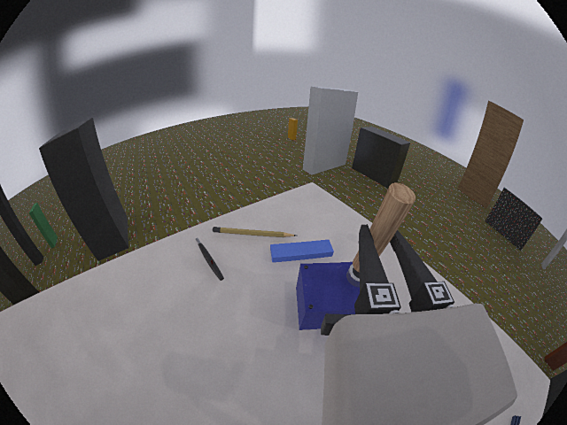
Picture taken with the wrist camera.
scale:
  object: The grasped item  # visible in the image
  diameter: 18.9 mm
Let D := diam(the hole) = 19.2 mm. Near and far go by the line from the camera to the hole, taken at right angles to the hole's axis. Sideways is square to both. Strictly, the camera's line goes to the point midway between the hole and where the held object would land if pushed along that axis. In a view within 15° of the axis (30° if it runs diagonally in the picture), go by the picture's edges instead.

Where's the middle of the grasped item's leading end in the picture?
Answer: (361, 264)
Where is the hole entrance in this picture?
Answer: (361, 271)
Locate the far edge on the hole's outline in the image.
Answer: (364, 265)
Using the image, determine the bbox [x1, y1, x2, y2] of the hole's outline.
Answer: [352, 264, 369, 279]
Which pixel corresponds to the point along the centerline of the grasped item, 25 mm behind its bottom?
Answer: (370, 250)
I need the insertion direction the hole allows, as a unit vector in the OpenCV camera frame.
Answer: [-0.05, 0.78, 0.62]
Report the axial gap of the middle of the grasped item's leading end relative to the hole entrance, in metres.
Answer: 0.0171
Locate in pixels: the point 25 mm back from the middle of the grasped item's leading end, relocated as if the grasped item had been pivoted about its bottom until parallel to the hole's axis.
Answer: (370, 246)
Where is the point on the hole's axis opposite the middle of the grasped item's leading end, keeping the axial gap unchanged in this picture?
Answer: (366, 261)
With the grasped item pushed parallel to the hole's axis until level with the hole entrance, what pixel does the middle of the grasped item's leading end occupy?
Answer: (356, 274)
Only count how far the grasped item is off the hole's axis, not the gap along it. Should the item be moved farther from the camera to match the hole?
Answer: Yes
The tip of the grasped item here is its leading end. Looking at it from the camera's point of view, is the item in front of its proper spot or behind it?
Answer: front
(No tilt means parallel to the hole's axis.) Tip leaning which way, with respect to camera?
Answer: Away from the camera.
